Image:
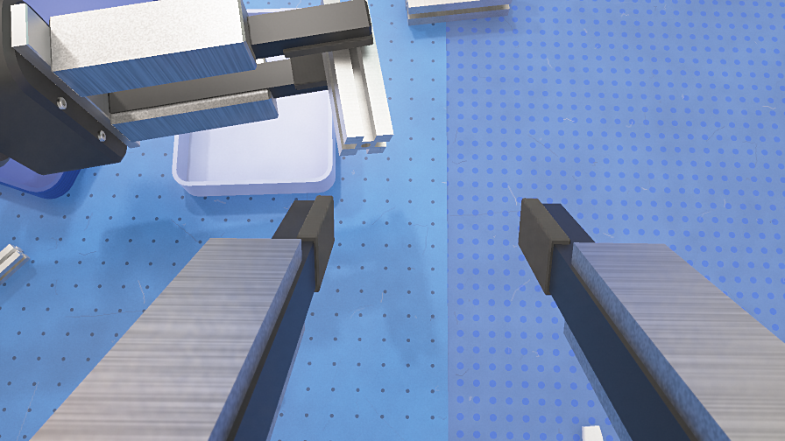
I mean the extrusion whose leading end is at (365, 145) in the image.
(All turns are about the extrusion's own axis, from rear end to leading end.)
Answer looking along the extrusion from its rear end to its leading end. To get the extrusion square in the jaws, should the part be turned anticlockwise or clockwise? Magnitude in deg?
clockwise, 14 degrees
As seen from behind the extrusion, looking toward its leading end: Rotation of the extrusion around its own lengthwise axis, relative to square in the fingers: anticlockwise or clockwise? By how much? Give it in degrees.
anticlockwise, 14 degrees
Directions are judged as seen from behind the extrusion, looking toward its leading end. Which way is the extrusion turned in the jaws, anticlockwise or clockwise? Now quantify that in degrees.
anticlockwise, 14 degrees
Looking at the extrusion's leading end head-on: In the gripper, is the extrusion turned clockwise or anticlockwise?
clockwise
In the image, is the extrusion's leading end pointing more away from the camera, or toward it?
toward
